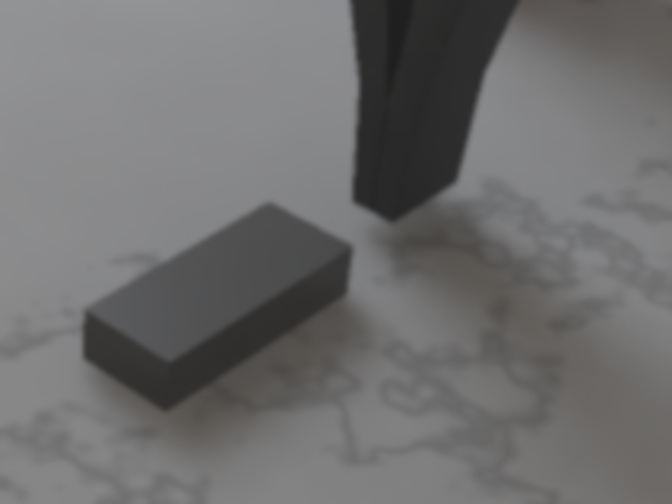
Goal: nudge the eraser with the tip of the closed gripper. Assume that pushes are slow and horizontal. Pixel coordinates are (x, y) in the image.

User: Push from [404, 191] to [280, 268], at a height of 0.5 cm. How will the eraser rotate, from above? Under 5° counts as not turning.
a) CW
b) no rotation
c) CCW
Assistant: b
